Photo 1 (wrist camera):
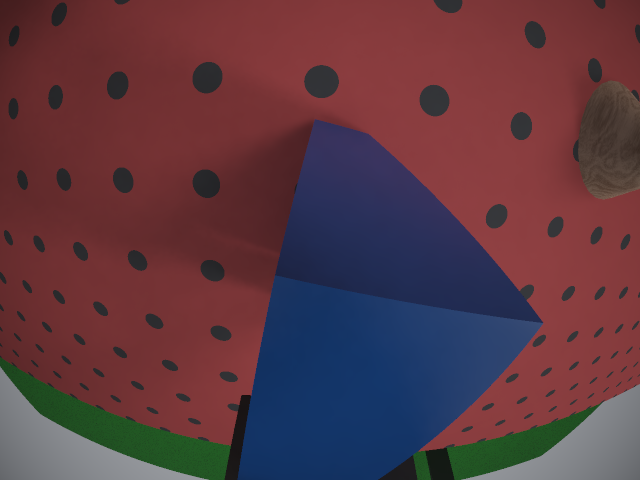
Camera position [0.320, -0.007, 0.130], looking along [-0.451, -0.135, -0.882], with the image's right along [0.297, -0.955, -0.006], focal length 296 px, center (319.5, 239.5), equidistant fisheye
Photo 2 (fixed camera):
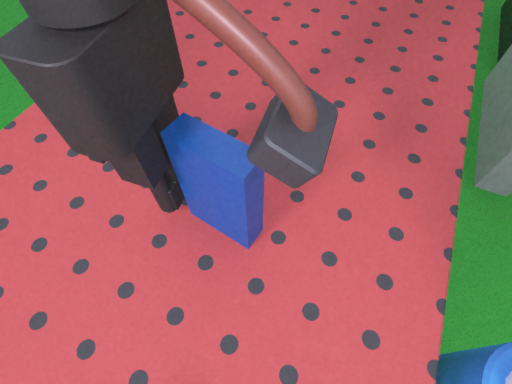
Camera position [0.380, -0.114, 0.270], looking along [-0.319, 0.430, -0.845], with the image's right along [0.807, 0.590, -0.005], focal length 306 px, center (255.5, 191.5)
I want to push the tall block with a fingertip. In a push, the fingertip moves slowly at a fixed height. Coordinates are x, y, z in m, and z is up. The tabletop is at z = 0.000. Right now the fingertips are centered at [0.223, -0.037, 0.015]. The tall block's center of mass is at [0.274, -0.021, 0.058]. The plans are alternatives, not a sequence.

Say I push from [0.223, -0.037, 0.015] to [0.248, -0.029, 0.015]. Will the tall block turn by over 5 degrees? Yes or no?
No

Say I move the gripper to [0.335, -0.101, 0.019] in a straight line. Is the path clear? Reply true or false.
false

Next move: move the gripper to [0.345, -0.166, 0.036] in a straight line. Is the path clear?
No.
